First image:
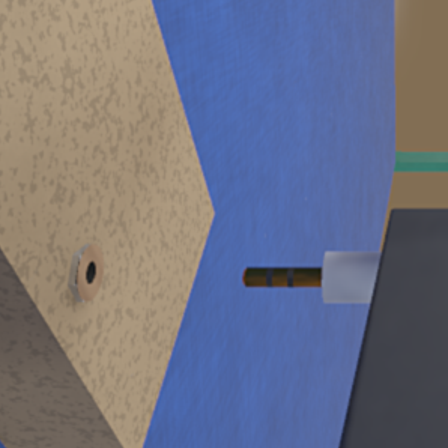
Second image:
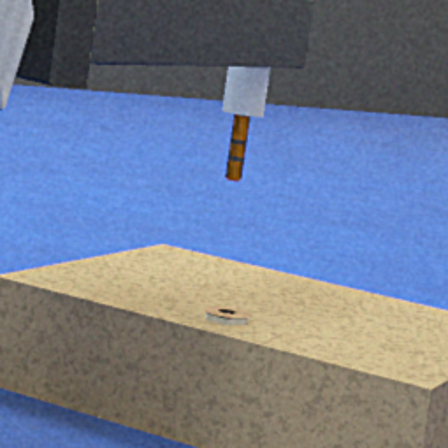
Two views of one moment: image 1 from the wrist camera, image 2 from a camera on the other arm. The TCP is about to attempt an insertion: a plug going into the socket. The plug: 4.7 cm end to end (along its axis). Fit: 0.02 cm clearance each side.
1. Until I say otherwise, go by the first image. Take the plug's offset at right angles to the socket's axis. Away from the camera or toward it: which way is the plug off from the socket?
toward
